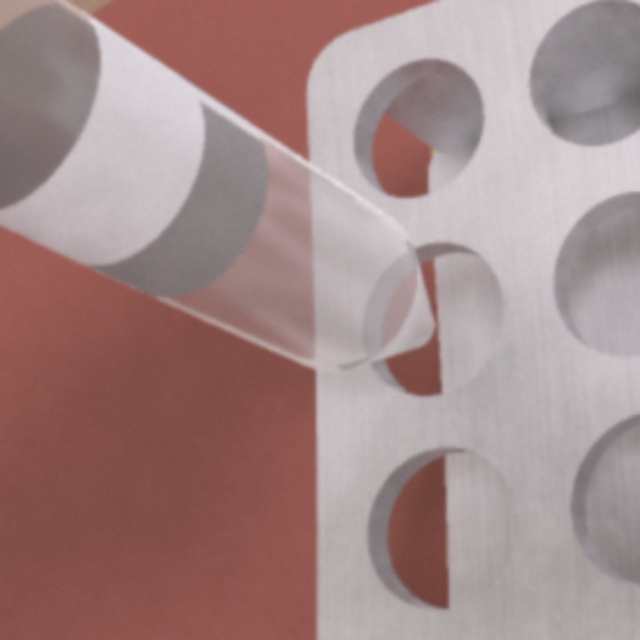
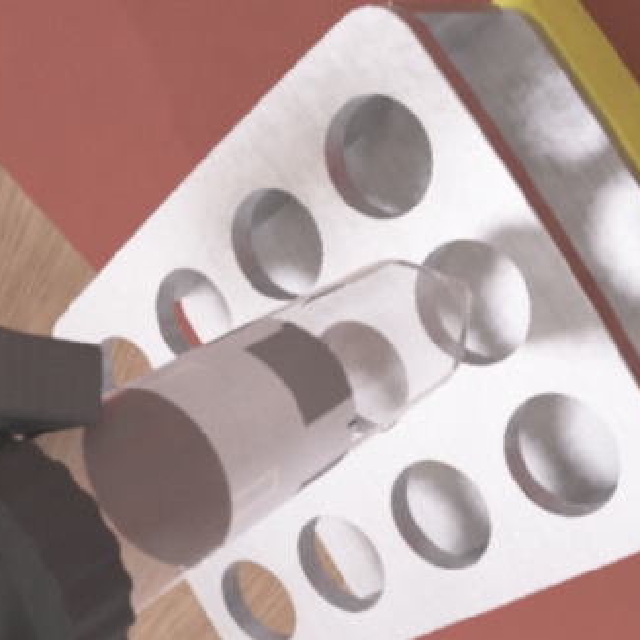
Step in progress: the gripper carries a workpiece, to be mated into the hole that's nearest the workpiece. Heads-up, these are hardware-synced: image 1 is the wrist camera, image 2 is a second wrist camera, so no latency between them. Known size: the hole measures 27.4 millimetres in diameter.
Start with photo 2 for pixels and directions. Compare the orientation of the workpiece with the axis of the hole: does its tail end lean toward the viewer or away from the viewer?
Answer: Toward
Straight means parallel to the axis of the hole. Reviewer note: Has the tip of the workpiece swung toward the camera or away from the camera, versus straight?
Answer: The tip has swung 3° away from the camera.
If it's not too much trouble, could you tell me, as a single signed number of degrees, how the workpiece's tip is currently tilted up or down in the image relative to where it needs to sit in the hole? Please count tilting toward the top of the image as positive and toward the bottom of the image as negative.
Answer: +3°
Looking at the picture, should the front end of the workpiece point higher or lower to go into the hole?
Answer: lower
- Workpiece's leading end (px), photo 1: (417, 328)
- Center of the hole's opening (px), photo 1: (431, 318)
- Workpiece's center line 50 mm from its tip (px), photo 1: (243, 233)
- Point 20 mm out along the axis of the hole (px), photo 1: (378, 292)
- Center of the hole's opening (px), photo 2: (470, 303)
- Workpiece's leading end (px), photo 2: (456, 295)
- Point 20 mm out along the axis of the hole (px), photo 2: (419, 326)
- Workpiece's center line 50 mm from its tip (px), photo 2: (325, 373)
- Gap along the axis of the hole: 4 mm
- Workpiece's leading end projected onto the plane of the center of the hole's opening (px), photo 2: (466, 290)
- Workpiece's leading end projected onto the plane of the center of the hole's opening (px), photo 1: (428, 333)
